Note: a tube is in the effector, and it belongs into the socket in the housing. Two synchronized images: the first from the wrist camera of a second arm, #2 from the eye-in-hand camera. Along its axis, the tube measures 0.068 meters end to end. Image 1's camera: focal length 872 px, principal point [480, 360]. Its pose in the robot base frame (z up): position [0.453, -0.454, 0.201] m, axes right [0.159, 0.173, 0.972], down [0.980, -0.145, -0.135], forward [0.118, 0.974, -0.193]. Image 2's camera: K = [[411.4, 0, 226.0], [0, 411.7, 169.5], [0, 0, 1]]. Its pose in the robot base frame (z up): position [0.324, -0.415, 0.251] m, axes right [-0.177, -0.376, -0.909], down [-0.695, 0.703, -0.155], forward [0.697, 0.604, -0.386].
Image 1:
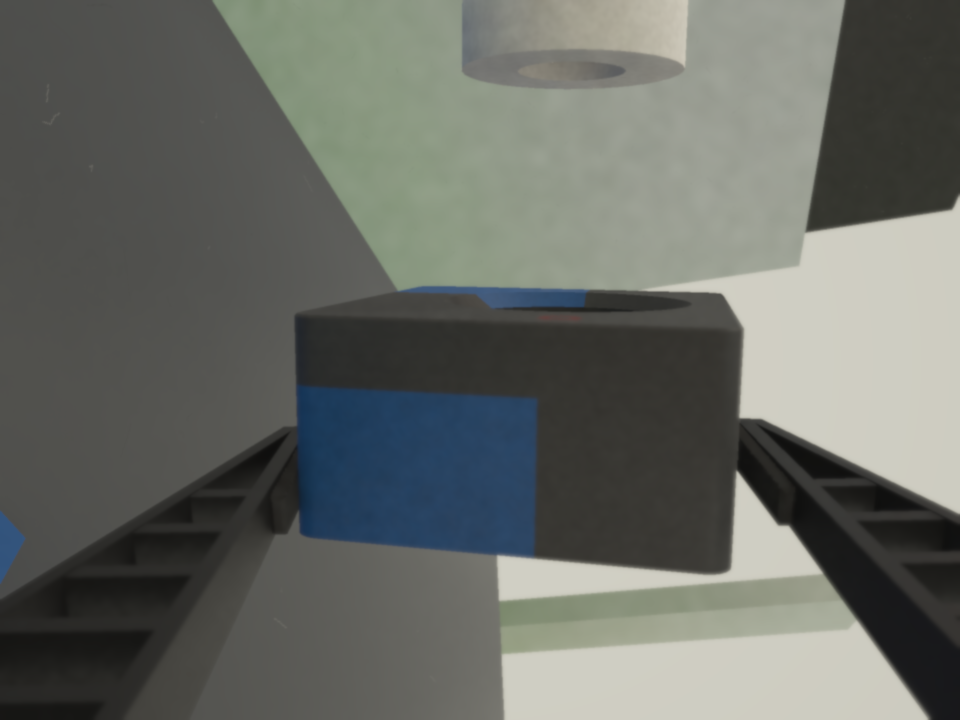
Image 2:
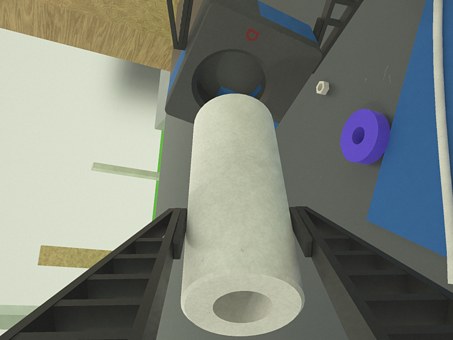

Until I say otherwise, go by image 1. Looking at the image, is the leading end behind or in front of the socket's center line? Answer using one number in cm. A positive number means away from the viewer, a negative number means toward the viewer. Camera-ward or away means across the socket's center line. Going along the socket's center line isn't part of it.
-0.01
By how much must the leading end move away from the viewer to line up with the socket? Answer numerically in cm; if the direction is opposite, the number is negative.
+0.01
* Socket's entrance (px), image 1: [566, 300]
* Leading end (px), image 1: [571, 71]
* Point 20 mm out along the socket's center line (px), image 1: [569, 142]
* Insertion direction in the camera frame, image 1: [-0.01, 0.99, 0.15]
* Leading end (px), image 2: [233, 128]
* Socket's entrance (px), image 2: [231, 86]
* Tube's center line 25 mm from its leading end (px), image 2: [236, 176]
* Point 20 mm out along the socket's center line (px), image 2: [232, 114]
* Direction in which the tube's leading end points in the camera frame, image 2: [-0.02, -0.66, 0.75]
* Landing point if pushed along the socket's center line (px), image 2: [231, 86]
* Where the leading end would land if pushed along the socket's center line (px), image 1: [566, 300]
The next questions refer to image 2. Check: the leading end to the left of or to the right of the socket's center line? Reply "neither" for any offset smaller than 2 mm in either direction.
neither
